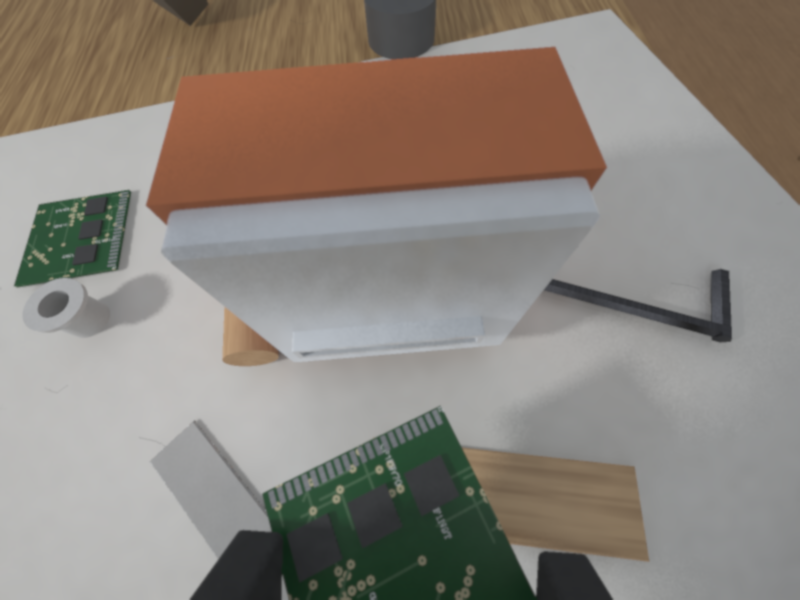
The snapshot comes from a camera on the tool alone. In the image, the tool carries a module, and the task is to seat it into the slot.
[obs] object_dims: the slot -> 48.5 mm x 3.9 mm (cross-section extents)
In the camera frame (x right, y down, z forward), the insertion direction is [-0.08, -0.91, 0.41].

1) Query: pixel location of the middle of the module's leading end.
(355, 447)
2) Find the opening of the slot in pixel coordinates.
(389, 347)
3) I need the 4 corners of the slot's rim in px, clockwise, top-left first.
(299, 352), (478, 337), (476, 341), (303, 356)
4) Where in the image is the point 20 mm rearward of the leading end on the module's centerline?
(389, 537)
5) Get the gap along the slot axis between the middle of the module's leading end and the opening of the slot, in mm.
24.7
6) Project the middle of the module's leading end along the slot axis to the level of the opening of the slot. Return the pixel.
(353, 348)
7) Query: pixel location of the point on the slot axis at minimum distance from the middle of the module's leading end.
(396, 444)
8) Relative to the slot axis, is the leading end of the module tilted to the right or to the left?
Left
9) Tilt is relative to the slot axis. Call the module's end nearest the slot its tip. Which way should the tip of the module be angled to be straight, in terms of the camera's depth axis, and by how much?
Toward the camera, 3°
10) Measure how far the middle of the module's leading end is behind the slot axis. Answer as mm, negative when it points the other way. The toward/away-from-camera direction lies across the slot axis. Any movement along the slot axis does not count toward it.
-0.6
